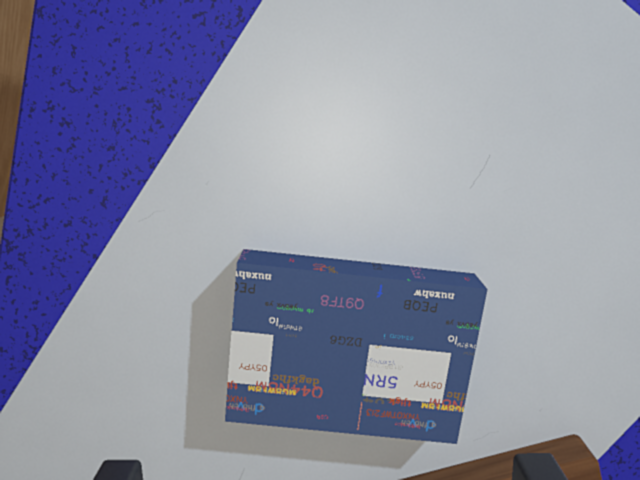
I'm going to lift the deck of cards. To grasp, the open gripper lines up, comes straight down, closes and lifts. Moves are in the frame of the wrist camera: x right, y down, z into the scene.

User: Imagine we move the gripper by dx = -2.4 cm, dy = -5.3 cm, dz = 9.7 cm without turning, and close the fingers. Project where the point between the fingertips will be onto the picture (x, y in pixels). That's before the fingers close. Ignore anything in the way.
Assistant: [264, 245]

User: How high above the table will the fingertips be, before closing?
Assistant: 0.3 cm

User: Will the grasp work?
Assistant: No

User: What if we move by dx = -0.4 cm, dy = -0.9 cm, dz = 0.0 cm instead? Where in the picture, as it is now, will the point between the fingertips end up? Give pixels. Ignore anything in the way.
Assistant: [310, 437]

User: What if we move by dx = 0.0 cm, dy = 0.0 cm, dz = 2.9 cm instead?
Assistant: [326, 432]
